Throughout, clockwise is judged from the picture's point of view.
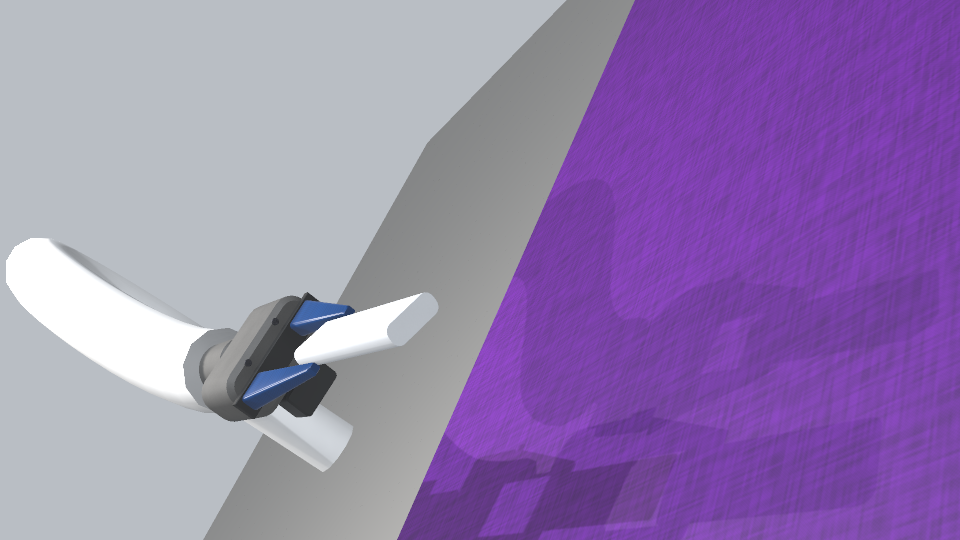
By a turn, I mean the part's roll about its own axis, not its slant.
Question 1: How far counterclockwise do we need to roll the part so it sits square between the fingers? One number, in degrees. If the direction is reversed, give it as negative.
15
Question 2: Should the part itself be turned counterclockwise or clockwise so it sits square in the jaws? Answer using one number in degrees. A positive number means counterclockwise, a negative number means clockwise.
15
